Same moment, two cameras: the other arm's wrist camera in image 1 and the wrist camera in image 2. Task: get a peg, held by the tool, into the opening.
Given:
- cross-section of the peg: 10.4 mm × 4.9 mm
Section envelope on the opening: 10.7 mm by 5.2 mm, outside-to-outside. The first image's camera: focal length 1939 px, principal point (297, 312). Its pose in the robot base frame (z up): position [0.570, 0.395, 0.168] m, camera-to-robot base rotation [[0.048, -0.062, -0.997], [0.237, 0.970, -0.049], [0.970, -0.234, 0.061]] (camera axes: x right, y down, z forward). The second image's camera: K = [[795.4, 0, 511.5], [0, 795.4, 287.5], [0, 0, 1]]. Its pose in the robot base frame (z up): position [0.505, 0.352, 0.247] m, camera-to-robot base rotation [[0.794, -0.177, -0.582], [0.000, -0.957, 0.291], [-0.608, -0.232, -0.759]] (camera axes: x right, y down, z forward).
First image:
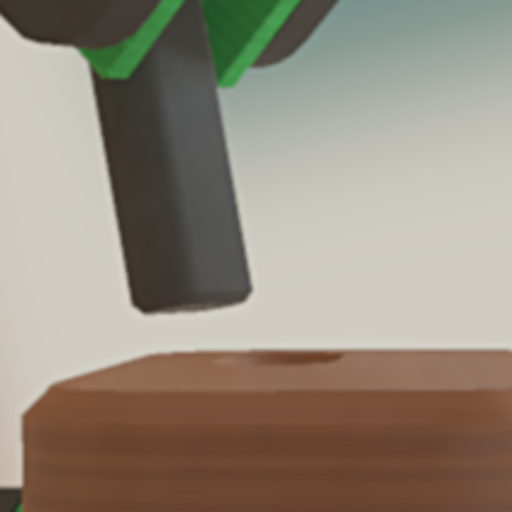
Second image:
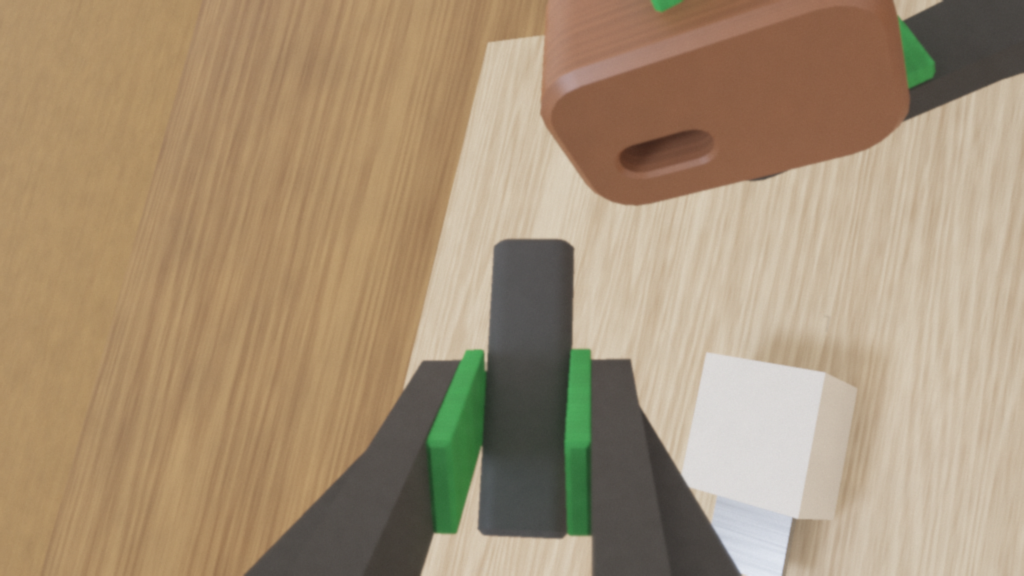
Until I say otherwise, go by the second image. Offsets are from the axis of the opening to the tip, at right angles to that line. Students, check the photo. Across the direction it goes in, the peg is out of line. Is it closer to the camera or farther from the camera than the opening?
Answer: Farther

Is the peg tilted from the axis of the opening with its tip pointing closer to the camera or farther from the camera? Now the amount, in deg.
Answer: closer, 11 deg

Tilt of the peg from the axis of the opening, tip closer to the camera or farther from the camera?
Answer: closer

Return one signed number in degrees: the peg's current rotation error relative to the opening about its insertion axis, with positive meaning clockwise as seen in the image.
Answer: 22
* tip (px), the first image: (195, 308)
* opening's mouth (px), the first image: (280, 358)
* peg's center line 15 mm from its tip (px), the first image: (153, 75)
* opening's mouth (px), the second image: (666, 155)
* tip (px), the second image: (533, 243)
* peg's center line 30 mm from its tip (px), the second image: (524, 483)
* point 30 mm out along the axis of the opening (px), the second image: (677, 408)
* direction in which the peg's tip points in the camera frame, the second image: [0.05, -0.94, 0.33]
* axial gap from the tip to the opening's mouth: 2.0 mm
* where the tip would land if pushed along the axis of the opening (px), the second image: (534, 230)
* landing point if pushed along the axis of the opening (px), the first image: (196, 341)
